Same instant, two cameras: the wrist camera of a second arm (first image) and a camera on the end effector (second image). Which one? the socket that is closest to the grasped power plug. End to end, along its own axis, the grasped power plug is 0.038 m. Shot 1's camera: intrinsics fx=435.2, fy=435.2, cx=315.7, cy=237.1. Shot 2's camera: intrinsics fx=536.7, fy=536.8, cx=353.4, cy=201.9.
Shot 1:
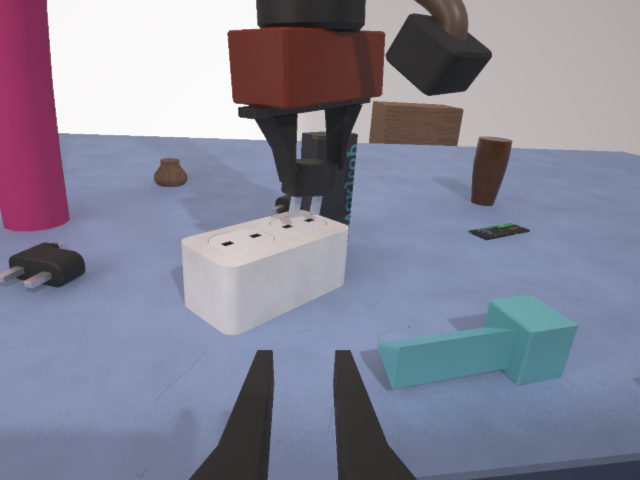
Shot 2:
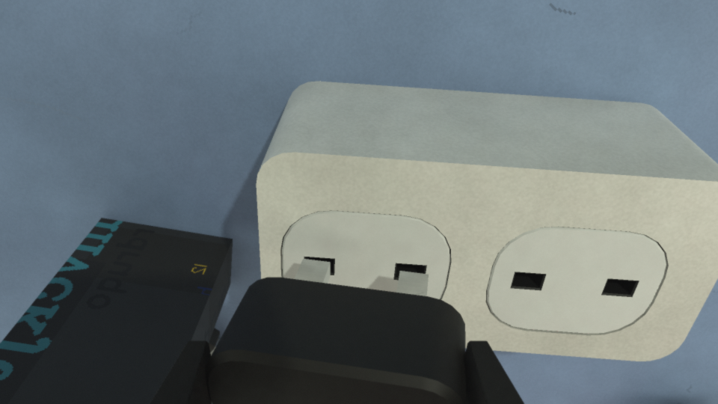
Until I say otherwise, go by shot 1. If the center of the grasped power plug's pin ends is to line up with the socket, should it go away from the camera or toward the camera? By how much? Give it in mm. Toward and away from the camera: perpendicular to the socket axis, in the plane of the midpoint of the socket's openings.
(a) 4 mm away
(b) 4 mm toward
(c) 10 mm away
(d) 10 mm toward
a

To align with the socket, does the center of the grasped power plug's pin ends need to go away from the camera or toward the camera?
away

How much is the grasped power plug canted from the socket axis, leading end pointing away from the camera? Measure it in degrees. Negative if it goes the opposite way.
-3.3

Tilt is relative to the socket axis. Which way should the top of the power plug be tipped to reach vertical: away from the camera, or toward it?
toward
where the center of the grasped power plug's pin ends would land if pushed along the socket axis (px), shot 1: (303, 225)
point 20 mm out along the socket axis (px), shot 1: (299, 196)
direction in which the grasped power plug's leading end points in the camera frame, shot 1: [-0.17, 0.94, 0.30]
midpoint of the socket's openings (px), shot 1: (298, 223)
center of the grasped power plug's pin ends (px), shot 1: (304, 215)
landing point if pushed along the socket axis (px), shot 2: (365, 252)
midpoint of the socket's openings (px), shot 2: (364, 269)

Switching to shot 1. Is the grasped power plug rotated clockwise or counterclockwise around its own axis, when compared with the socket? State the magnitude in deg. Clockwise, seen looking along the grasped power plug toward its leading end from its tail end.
counterclockwise, 1.7 degrees
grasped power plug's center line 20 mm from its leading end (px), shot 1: (308, 187)

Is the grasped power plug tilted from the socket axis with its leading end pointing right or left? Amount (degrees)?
left, 6.7 degrees
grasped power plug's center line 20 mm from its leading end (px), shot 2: (349, 333)
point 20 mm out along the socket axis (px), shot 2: (361, 329)
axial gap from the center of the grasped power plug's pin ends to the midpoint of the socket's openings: 7 mm
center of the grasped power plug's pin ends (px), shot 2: (364, 272)
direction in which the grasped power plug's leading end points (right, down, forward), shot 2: [0.17, -0.48, 0.86]

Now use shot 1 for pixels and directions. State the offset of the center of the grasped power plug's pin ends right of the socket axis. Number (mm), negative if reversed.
4

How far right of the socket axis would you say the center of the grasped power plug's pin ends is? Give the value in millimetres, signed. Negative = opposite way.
4

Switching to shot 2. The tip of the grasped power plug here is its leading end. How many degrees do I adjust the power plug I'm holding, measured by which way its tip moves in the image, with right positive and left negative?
-6.9°

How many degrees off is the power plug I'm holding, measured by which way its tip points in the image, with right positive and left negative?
6.9°
